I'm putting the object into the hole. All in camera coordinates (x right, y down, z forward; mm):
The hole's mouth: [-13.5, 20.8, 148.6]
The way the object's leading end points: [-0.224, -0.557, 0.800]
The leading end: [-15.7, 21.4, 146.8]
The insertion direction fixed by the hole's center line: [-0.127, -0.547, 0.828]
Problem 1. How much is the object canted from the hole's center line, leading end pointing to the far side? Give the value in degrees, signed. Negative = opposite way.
-1.4

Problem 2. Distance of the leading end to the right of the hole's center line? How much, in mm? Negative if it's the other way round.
-2

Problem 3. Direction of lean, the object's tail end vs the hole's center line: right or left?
right

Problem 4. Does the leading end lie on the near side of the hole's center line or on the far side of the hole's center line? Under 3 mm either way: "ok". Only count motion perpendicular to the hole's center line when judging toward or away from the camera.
ok
